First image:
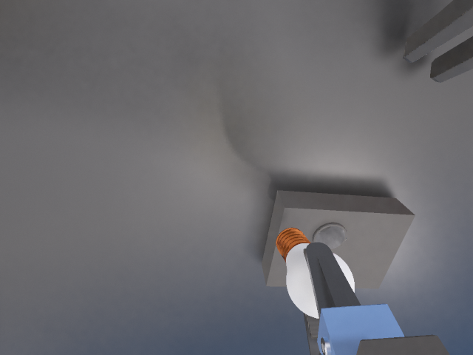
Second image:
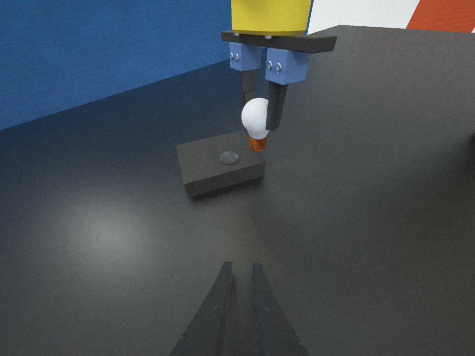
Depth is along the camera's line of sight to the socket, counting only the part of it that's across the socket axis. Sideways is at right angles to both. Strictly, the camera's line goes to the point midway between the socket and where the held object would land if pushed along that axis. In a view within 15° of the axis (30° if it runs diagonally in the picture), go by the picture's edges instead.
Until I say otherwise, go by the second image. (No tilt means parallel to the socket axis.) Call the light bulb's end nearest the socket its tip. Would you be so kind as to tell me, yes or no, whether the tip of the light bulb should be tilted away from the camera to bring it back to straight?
No
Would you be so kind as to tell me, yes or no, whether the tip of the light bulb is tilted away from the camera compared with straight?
Yes
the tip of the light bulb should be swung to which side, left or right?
left
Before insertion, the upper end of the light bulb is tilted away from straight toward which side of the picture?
Left
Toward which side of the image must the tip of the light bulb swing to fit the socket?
Left
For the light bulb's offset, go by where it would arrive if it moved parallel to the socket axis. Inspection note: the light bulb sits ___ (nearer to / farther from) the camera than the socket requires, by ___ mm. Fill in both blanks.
Farther from, 5 mm
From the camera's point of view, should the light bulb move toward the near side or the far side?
Toward the near side.
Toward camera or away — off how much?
5 mm away from the camera.
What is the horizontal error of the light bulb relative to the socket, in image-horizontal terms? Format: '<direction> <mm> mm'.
right 29 mm
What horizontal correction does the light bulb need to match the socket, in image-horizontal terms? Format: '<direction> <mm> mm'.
left 29 mm
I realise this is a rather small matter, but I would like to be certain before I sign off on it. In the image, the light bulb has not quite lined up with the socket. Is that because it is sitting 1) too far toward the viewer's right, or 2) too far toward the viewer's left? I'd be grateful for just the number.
1
